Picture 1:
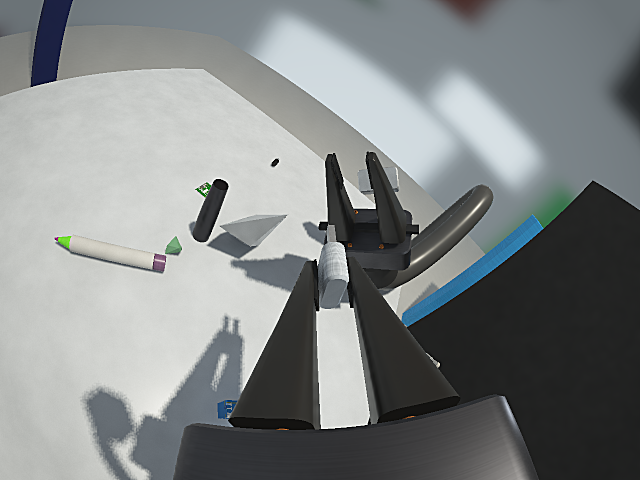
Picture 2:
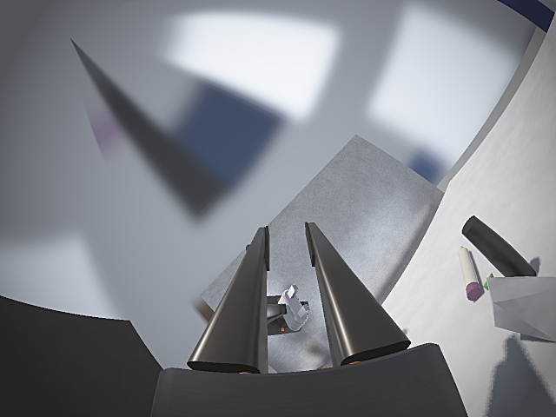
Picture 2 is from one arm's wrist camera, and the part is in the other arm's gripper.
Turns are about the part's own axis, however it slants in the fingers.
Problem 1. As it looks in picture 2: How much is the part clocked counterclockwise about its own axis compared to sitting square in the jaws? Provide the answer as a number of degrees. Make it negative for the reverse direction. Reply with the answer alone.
13
